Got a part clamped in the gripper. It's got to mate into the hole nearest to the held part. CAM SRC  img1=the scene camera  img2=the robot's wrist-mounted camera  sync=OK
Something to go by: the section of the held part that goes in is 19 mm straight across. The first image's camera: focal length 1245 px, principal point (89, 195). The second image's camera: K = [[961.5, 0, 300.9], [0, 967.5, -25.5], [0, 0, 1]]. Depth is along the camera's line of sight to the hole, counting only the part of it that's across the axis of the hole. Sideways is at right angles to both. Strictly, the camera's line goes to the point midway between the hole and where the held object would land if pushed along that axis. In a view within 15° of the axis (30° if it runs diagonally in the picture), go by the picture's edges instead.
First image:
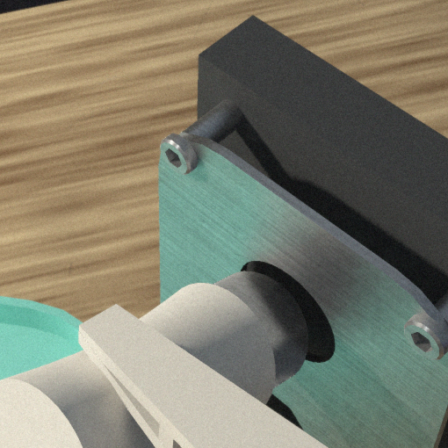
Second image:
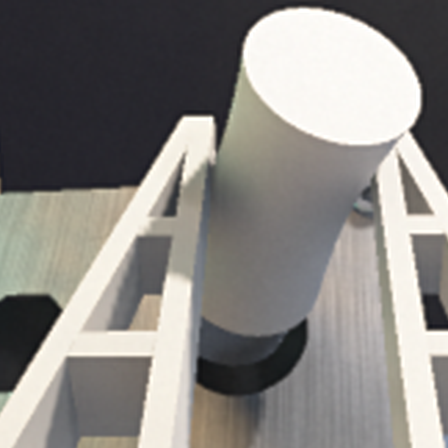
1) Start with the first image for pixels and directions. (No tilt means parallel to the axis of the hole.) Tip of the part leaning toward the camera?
No

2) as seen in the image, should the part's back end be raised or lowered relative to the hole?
it should be lowered.

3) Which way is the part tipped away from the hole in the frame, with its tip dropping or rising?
dropping

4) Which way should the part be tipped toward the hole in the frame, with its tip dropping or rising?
rising

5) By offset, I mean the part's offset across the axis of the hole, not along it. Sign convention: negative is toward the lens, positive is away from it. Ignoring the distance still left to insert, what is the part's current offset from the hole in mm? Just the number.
3

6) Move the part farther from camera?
No
